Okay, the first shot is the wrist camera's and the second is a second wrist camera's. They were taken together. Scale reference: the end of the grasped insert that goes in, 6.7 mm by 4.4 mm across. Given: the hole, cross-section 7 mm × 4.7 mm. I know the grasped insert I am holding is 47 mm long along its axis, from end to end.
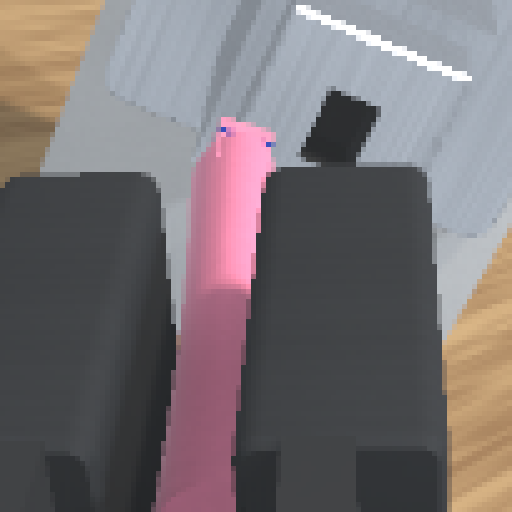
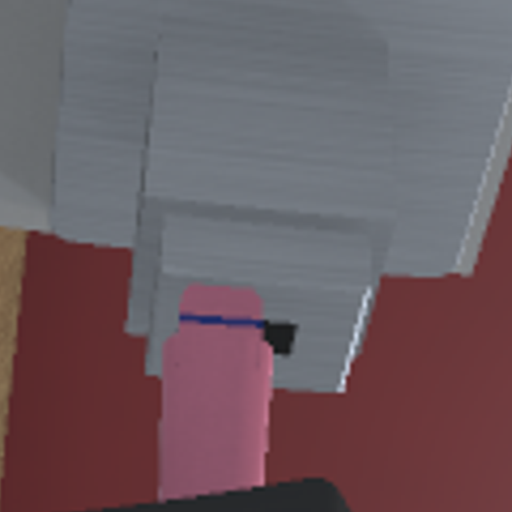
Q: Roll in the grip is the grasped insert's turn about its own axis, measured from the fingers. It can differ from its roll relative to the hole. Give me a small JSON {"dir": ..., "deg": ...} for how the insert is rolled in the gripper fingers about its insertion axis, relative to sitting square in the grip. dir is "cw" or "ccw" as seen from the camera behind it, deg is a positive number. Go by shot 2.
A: {"dir": "cw", "deg": 23.0}
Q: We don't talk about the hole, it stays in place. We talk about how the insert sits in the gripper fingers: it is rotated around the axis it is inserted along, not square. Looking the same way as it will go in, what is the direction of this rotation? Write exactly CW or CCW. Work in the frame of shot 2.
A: CW
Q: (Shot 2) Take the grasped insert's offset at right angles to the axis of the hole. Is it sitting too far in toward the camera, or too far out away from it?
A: Too far in toward the camera
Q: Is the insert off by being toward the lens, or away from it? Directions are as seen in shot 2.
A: Toward the lens, 8.1 mm.
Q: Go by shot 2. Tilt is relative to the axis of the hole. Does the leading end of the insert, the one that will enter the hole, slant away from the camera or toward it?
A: toward
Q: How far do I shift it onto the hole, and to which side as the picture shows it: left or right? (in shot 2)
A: 3.0 mm to the right
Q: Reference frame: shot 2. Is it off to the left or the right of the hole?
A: left
